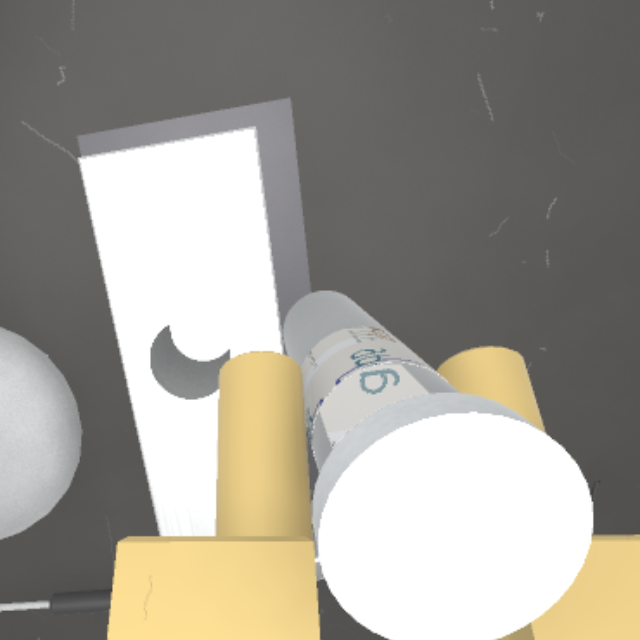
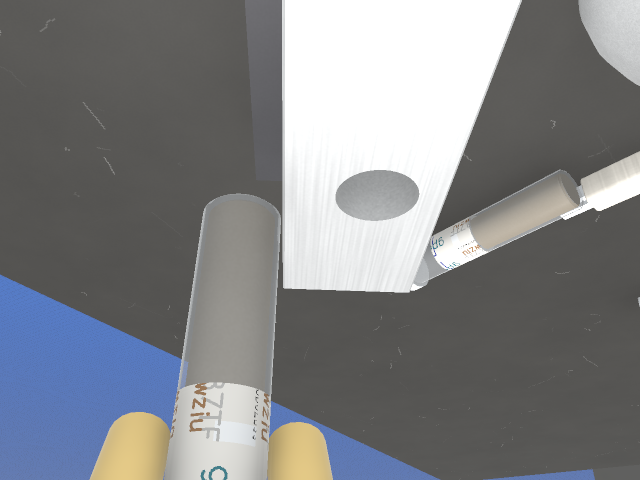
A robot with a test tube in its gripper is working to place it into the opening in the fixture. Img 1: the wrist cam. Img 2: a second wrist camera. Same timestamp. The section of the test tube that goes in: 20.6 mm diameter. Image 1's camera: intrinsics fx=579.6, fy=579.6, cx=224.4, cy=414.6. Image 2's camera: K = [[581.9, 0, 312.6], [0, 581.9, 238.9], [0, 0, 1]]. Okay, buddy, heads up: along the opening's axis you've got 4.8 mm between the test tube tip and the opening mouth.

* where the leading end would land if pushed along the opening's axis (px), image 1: x=321, y=327
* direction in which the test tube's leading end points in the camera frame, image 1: [0.04, -0.33, 0.94]
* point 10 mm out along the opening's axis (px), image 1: x=186, y=369
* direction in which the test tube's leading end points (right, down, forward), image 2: [0.02, -0.84, 0.55]
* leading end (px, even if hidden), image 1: x=323, y=330
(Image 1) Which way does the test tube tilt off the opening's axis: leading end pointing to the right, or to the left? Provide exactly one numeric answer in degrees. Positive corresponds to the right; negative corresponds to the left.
0
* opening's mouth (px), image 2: x=377, y=196
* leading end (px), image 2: x=242, y=214
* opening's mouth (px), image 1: x=190, y=360
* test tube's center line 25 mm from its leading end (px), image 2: x=234, y=298
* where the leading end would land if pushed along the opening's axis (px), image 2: x=244, y=200
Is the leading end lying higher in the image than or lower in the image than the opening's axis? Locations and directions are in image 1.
higher
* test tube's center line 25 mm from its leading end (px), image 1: x=337, y=353
